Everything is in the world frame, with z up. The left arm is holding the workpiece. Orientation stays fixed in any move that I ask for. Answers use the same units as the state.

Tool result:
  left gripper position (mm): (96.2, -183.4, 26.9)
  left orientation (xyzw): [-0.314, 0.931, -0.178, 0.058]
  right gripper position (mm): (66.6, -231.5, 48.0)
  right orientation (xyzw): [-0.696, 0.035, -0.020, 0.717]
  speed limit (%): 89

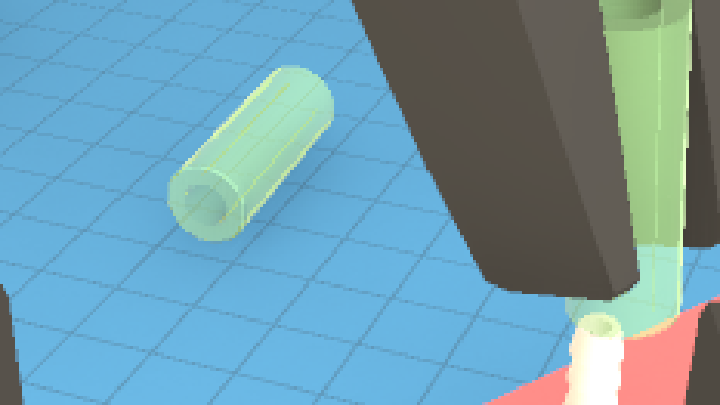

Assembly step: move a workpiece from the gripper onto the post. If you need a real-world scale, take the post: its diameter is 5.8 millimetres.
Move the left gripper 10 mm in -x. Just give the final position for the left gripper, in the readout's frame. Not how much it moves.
(86.2, -183.4, 26.9)

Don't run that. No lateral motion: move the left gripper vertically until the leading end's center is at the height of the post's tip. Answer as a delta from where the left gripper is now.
(0.0, 0.0, -3.0)
